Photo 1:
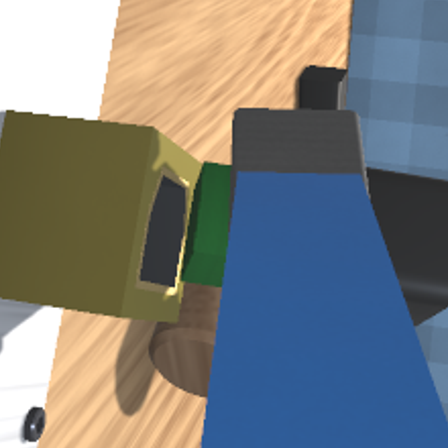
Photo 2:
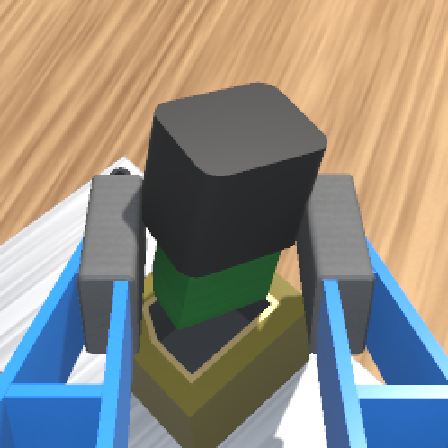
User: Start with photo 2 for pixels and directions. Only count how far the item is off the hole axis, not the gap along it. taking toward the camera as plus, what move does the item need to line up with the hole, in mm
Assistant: +3.4 mm

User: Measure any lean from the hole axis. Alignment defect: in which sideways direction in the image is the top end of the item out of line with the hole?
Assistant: Right

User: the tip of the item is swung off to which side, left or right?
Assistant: left

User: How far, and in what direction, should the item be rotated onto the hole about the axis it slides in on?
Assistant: 12 degrees counterclockwise

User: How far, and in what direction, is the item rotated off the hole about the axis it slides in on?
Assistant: 12 degrees clockwise

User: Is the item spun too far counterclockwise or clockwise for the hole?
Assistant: Clockwise

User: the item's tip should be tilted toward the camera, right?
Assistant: no

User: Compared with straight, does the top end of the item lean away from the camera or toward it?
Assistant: away

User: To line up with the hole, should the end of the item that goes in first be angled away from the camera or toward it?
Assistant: away
